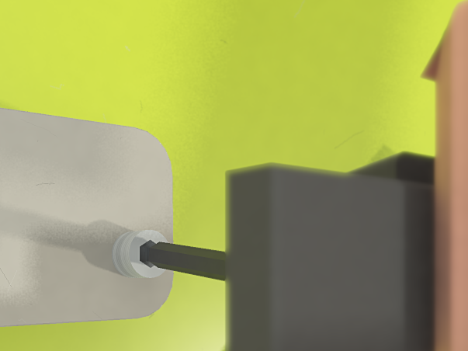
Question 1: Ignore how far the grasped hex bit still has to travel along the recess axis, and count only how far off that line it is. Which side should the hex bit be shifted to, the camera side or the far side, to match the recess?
The camera side, 1 mm.

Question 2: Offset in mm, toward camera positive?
-1 mm

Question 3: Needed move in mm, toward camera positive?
1 mm

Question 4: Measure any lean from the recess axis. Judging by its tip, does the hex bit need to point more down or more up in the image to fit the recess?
down

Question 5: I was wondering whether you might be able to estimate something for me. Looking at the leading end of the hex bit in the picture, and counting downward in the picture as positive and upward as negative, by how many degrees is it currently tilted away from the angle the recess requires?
-7°

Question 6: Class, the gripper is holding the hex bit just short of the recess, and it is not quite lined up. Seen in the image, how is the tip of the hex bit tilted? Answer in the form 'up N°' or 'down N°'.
up 7°
